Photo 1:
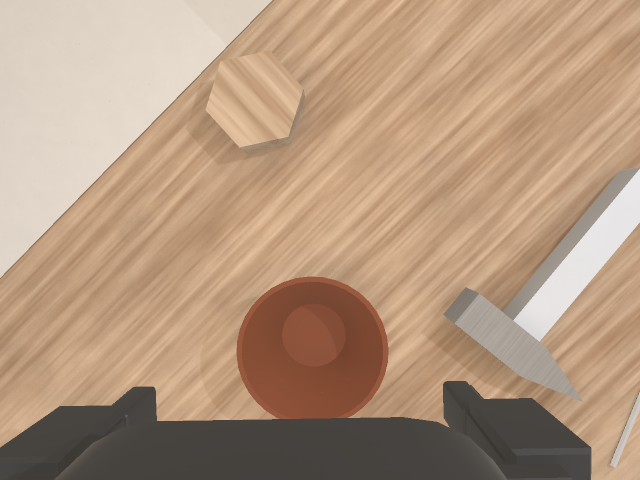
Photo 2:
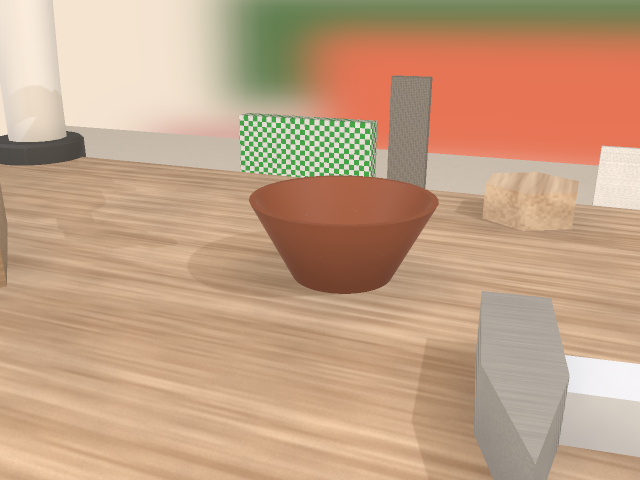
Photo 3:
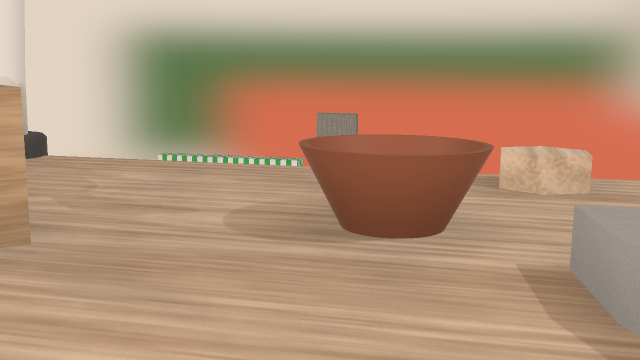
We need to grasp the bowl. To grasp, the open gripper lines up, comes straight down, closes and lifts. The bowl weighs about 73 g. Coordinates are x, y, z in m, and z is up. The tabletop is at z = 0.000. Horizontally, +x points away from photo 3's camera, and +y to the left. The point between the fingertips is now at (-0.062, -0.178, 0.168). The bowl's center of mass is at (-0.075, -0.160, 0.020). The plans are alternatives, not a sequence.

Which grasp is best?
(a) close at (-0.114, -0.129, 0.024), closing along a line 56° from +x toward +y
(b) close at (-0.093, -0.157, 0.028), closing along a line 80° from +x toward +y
(b)
